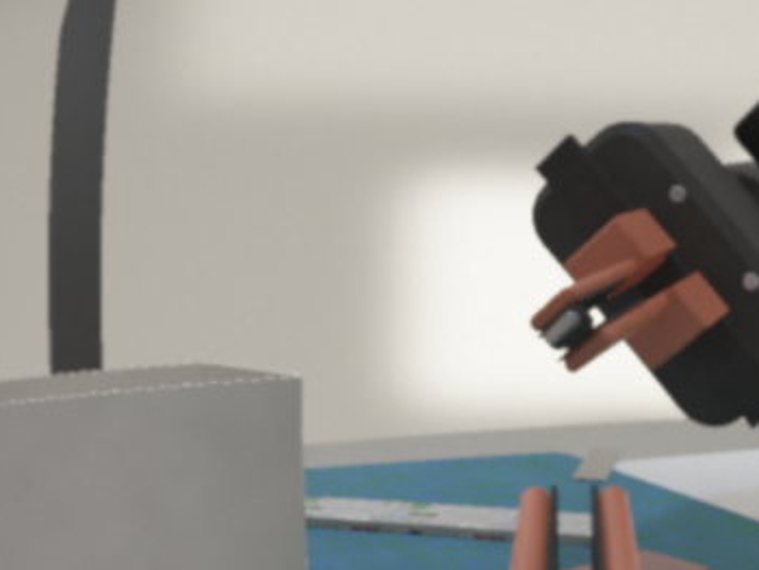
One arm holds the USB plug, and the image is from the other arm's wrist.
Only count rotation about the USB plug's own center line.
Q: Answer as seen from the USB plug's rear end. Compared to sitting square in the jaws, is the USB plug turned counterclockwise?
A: No
